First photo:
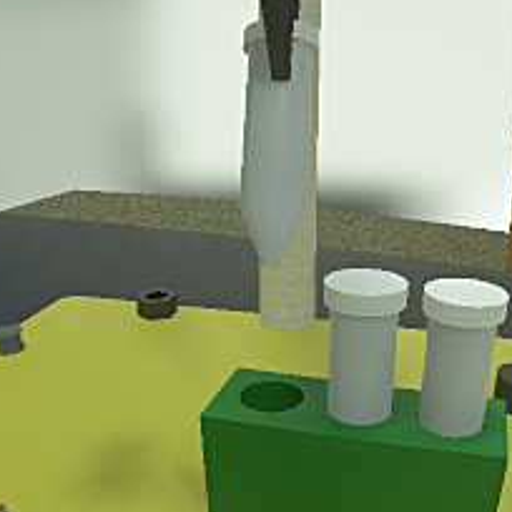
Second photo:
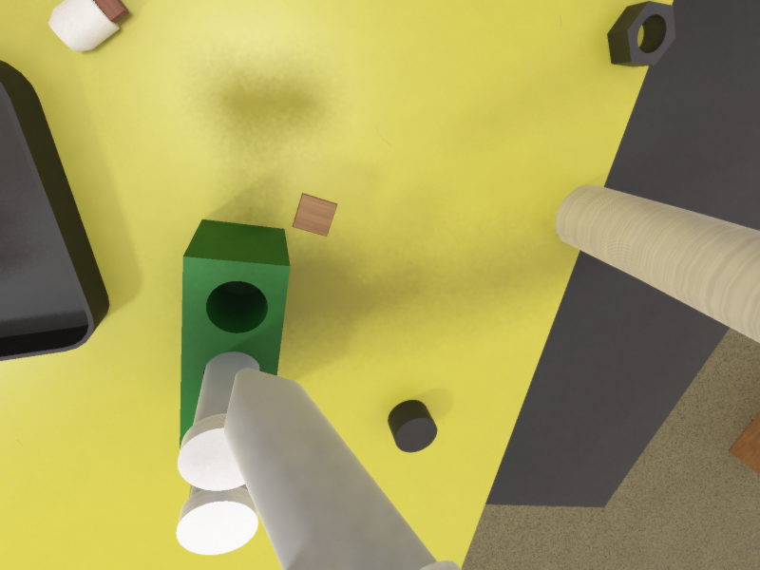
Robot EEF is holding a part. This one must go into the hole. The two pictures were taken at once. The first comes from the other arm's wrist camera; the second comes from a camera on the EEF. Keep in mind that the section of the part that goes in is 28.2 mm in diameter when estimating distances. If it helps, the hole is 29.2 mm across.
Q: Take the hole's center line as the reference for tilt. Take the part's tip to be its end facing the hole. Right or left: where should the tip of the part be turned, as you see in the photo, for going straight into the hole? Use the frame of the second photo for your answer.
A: right

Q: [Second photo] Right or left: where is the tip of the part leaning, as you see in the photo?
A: left

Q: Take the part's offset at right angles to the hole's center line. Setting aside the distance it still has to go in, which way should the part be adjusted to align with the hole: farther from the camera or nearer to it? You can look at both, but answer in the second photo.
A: Farther

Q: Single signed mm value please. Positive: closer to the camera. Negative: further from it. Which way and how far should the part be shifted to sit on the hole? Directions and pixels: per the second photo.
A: -1.9

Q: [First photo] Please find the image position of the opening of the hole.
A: x=271, y=395

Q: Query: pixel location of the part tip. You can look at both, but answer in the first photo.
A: x=270, y=266

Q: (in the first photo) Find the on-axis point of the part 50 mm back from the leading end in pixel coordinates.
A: x=275, y=150

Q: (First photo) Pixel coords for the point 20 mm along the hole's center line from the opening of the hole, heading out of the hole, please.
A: x=271, y=356

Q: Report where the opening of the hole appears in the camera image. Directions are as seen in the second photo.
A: x=237, y=307

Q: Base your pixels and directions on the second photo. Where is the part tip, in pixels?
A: x=244, y=376

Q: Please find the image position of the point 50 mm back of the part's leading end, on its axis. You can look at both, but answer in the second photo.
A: x=299, y=468

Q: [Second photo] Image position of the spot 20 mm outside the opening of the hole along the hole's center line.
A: x=235, y=327

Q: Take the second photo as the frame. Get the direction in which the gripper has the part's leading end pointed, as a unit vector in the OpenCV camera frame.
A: [-0.56, -0.35, 0.75]

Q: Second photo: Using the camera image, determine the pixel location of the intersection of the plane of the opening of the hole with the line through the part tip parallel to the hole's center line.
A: x=249, y=305

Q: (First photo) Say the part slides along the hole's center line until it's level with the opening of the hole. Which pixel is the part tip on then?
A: x=271, y=389
